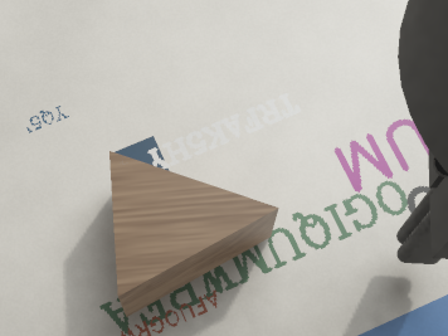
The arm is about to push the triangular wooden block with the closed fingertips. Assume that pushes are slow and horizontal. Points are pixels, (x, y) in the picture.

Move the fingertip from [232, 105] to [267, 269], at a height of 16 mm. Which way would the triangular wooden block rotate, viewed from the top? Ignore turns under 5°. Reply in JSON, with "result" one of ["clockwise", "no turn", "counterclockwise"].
{"result": "clockwise"}
